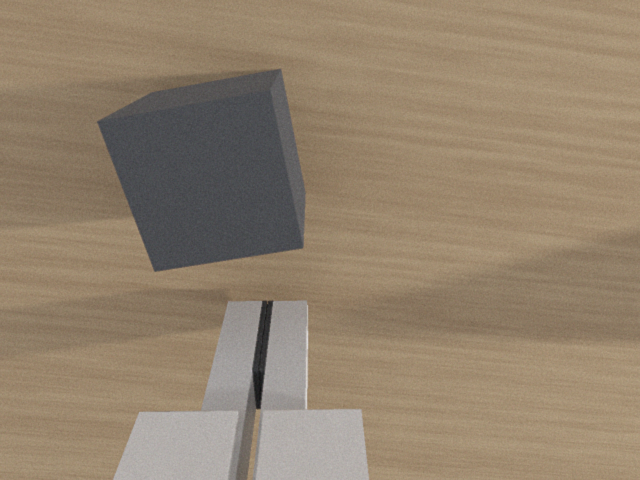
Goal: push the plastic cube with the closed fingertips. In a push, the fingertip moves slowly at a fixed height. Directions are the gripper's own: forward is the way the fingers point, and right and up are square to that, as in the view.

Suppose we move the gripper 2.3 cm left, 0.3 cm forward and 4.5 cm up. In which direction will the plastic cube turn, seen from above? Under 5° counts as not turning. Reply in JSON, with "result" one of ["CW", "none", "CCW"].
{"result": "CW"}

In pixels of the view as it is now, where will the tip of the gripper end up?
[161, 162]

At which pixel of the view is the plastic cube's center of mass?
[221, 164]

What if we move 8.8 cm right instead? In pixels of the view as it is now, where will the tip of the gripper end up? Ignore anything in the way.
[586, 315]
